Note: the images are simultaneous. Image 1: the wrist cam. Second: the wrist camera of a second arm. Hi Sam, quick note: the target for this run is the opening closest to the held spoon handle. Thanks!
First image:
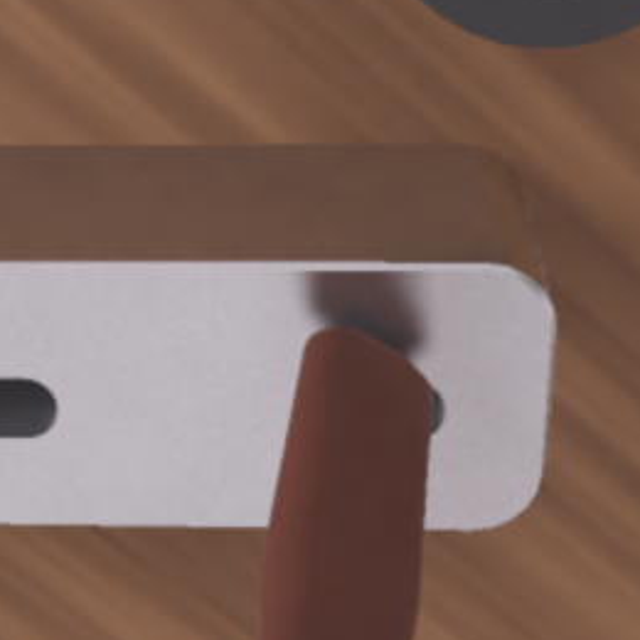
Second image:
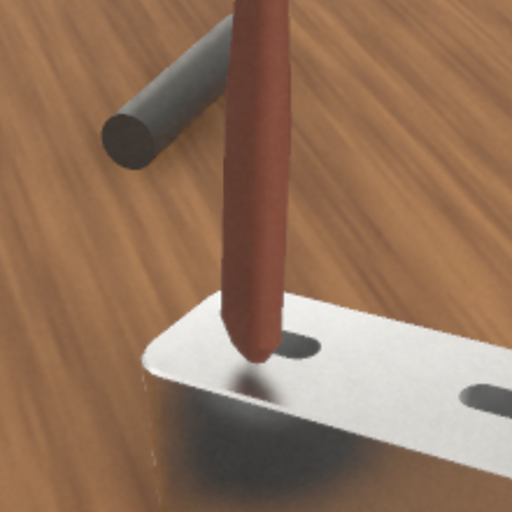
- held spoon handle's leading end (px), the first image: (371,354)
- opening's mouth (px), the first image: (370,411)
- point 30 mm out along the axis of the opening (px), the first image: (374,570)
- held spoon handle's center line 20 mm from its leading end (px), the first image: (356,463)
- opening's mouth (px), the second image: (276,341)
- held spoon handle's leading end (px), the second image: (249,350)
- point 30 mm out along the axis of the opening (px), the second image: (264,164)
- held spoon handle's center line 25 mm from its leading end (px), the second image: (255,199)
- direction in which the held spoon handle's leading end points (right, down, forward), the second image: [-0.05, 0.83, 0.55]
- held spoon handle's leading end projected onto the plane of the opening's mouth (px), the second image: (251,364)
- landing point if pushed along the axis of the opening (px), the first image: (370,343)
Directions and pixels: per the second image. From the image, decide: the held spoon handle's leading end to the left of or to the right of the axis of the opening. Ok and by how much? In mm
4.3 mm left
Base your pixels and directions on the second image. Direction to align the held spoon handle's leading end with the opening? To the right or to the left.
right
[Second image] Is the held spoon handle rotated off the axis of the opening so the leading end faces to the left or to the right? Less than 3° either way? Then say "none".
left
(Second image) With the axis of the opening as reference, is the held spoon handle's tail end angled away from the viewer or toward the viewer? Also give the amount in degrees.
1° away
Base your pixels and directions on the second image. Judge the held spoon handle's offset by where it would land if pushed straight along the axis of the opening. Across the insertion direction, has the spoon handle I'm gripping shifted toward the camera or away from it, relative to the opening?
It has shifted toward the camera.
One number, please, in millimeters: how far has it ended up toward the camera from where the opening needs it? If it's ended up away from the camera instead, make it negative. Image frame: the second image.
+6.3 mm
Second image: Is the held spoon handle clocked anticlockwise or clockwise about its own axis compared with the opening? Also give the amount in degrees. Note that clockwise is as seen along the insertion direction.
31° clockwise
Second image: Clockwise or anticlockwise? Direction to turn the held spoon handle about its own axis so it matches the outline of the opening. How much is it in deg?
31° anticlockwise
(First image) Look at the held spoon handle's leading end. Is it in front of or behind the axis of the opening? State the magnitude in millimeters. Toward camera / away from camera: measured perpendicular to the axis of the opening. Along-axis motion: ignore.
7.6 mm in front
